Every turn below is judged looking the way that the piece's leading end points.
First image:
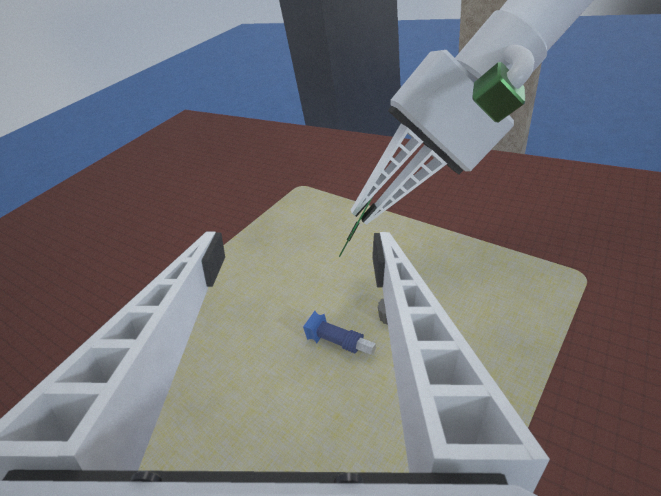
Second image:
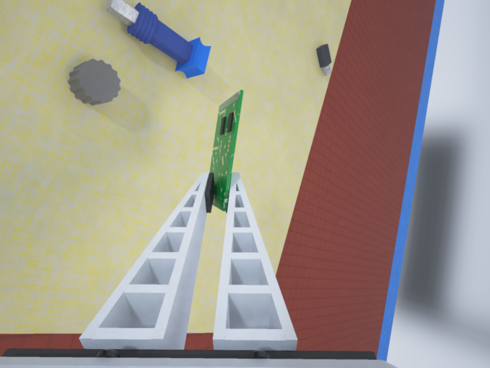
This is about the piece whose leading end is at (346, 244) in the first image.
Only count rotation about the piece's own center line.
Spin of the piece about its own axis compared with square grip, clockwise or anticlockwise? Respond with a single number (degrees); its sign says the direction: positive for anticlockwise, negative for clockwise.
-19.8
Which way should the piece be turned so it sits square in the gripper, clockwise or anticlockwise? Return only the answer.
Anticlockwise
